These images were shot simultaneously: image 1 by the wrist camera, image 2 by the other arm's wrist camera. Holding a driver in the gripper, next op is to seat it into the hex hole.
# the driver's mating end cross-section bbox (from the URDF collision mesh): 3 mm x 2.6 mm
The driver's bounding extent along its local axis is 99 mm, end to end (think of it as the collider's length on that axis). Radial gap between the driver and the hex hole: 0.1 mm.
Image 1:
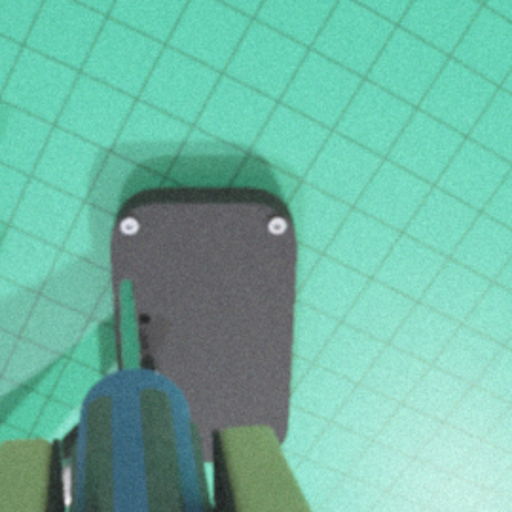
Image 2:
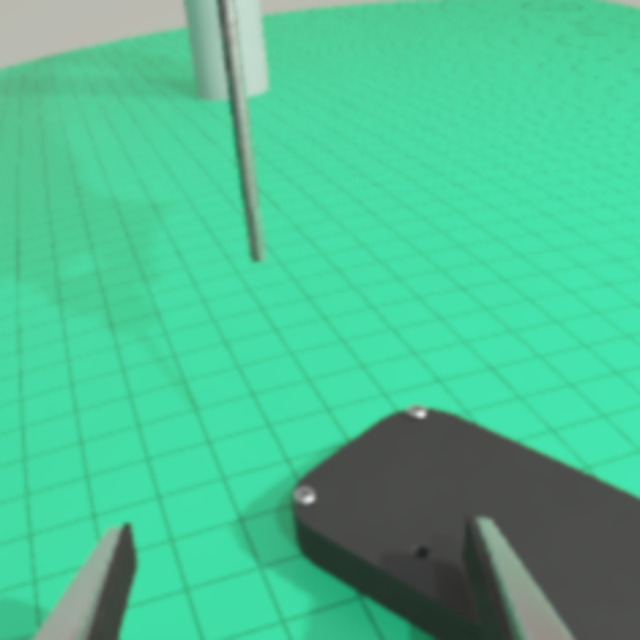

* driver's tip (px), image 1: (127, 285)
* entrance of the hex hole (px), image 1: (144, 319)
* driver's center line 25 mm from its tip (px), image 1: (129, 337)
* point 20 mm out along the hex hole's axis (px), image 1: (138, 360)
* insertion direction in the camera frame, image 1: [-0.01, -0.51, 0.86]
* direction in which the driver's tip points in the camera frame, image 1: [-0.12, -0.40, 0.91]
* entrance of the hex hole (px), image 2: (421, 551)
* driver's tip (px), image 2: (258, 261)
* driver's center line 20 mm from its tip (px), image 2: (244, 150)
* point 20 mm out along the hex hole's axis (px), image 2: (421, 466)
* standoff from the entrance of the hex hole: 47.9 mm
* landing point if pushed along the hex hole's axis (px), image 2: (287, 472)
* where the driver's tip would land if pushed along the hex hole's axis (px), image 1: (144, 191)

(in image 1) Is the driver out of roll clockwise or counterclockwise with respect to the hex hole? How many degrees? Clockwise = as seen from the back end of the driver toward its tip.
Can't tell exactly from this view: somewhere between 7.0 degrees clockwise and 38.0 degrees counterclockwise. A closer look or another angle would help.

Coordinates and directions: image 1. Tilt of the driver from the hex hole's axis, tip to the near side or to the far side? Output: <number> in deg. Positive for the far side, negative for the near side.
+8.3

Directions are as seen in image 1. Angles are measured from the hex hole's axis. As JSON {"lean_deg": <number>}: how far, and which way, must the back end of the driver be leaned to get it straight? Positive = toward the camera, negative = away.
{"lean_deg": -8.3}

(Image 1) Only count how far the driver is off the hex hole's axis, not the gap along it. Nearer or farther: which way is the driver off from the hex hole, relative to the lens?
Nearer

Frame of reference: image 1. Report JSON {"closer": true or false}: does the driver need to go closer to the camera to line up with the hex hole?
{"closer": false}

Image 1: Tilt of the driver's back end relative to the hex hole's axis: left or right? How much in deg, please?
right, 4.9 degrees

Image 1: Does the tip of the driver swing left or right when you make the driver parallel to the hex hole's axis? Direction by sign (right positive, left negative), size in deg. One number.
+4.9
